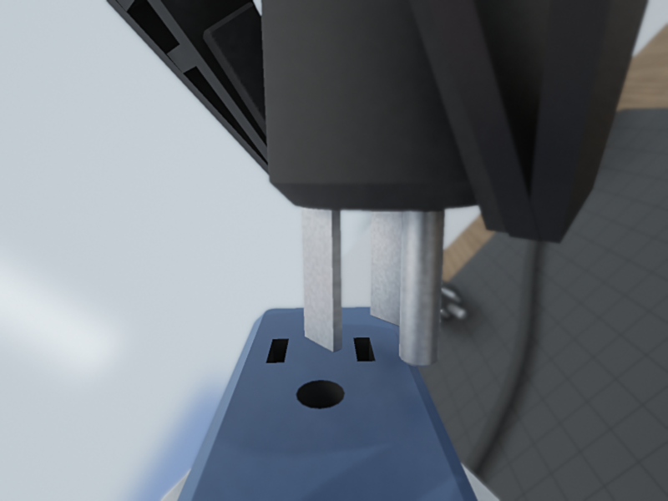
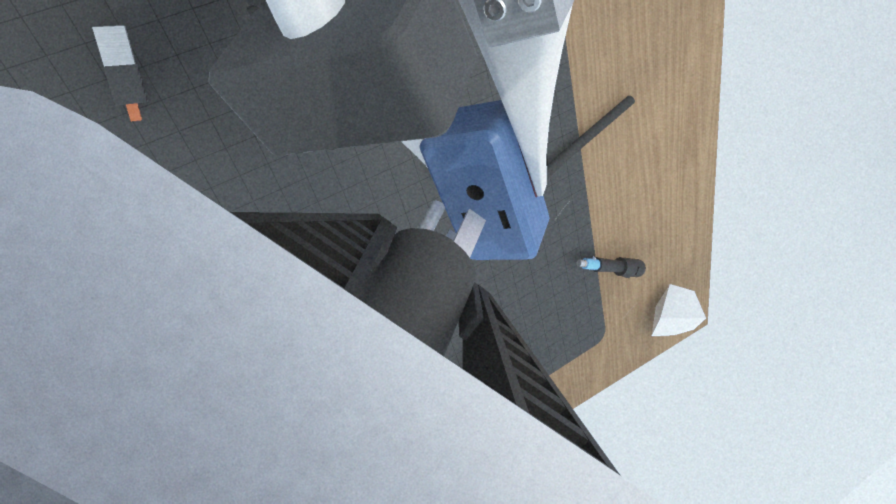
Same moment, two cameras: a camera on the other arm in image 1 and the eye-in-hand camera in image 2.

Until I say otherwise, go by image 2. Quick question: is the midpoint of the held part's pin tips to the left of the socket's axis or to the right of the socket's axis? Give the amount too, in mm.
6.4 mm left
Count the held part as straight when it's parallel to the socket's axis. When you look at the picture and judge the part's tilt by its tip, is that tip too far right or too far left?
The tip is too far left.
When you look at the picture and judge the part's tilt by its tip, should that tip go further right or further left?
The tip should go further right.
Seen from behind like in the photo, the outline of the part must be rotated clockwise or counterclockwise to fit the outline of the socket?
clockwise
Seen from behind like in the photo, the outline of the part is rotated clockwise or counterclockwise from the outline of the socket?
counterclockwise
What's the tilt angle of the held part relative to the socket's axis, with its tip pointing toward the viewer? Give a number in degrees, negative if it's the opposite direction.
1.5
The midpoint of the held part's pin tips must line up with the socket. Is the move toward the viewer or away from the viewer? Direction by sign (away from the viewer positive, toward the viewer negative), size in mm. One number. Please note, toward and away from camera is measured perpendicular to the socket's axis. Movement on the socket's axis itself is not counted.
-5.5
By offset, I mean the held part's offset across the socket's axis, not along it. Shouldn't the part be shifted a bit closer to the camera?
Yes
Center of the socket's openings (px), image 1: (320, 367)
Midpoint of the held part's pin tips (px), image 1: (383, 343)
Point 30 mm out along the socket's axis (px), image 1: (317, 136)
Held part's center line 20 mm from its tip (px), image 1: (385, 193)
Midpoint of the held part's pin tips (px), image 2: (453, 216)
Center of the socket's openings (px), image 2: (480, 207)
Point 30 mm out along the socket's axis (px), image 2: (447, 274)
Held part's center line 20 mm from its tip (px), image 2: (431, 260)
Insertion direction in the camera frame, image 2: [0.35, -0.67, 0.66]
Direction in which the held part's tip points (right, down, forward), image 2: [0.33, -0.70, 0.64]
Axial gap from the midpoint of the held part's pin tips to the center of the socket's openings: 3.4 mm
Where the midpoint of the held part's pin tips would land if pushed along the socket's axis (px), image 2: (457, 209)
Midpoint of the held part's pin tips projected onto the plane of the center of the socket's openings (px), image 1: (383, 366)
